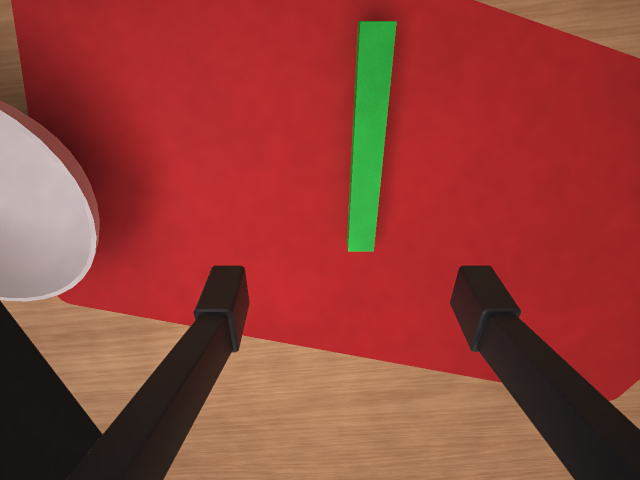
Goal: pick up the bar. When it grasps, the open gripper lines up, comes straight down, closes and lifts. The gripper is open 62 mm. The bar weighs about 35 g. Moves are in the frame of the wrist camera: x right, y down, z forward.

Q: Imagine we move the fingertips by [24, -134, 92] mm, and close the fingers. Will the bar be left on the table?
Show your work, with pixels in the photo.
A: Open fingertips: [324, 21] and [436, 22]
Their height above the table: 6 mm
Way in: clear.
The fingers overlap it by 8 mm from their tips.
Width at the pads: 18 mm
Once gripped, the pads press on it head-on.
Weight: about 35 g
Center of mass: [367, 152], 72 mm horizontally from the middle of where it's gripped
The pads can hold that.
Answer: No
